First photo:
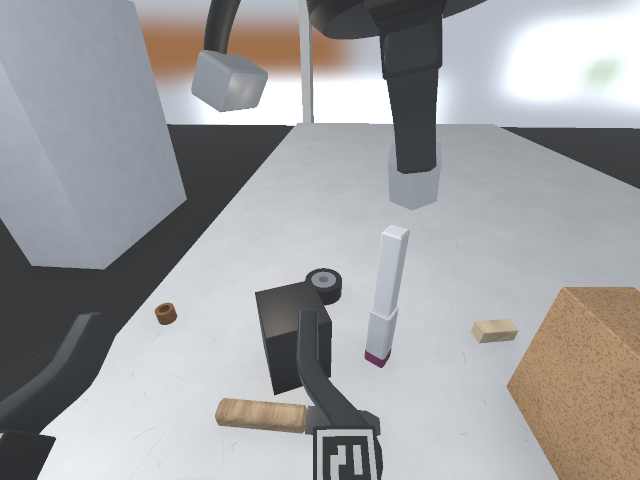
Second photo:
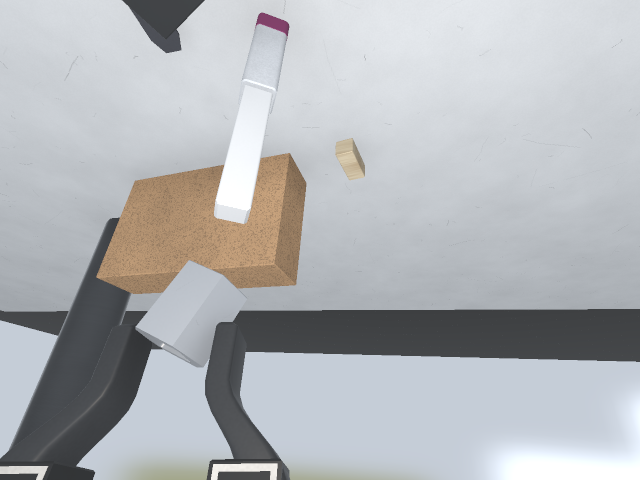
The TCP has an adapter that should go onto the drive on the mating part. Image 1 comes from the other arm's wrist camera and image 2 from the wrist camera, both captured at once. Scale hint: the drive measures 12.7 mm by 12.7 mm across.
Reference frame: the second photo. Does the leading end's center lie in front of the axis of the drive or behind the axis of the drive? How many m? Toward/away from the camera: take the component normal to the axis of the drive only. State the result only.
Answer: 0.0062 m behind
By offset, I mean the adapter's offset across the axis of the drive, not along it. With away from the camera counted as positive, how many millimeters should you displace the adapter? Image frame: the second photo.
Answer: -6.2 mm
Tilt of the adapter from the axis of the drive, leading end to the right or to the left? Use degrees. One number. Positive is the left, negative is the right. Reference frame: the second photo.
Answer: -22
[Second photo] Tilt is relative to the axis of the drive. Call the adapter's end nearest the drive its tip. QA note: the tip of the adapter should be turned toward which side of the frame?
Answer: Left
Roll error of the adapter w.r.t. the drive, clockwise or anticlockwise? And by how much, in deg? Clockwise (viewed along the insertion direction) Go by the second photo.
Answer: 21° anticlockwise
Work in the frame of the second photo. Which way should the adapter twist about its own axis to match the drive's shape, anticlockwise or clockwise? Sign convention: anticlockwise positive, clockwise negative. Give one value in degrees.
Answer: -21
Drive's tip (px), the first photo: (396, 230)
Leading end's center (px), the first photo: (413, 192)
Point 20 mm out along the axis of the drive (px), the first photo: (400, 198)
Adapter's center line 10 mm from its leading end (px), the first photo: (413, 177)
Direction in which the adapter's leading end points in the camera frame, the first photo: [0.21, 0.62, 0.76]
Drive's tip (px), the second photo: (231, 214)
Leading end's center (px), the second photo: (215, 283)
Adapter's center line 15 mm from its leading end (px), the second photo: (188, 320)
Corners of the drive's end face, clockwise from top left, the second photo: (217, 203), (247, 210), (243, 224), (215, 218)
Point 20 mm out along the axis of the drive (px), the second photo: (220, 263)
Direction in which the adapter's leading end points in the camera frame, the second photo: [0.42, -0.75, 0.51]
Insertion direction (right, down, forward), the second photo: [0.06, -0.88, 0.47]
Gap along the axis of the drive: 0.0252 m
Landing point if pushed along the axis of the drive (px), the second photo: (229, 222)
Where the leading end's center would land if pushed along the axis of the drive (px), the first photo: (406, 233)
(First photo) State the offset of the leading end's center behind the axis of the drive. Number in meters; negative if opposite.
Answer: -0.0023
